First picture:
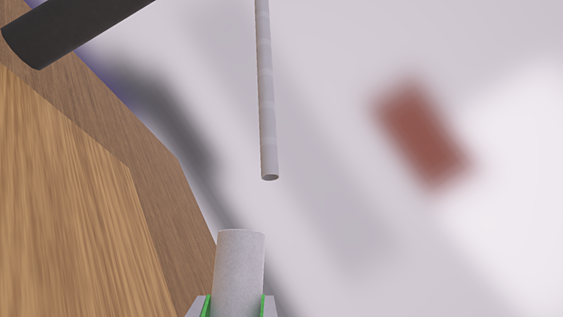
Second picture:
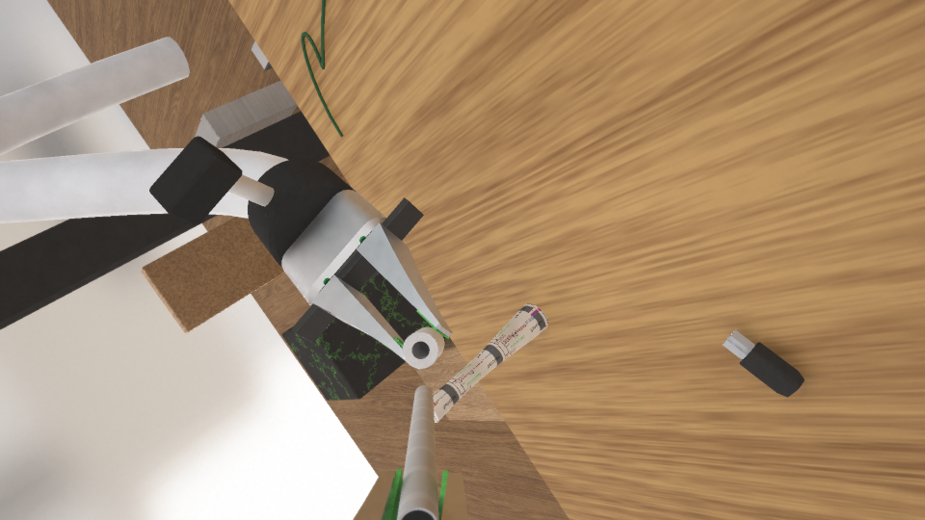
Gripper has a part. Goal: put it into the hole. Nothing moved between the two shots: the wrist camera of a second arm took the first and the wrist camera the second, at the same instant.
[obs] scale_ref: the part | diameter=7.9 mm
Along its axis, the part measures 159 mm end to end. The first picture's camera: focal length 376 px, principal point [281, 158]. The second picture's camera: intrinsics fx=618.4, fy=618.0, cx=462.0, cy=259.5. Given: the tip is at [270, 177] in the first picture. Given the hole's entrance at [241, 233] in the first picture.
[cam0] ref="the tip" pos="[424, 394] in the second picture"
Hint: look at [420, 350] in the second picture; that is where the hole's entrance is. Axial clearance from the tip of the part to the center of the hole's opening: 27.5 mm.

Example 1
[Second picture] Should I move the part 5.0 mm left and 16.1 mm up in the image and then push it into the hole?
No. Swing the part's back end 6 degrees left, pivoting on its tip. Then make that move, and guide it straight in.
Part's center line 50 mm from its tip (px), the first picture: [265, 84]
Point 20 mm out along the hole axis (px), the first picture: [245, 182]
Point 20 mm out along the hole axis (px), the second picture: [415, 355]
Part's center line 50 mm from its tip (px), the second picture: [423, 415]
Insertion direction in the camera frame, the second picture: [0.06, 0.03, 1.00]
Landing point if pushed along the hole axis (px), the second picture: [430, 383]
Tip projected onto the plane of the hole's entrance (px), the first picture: [267, 240]
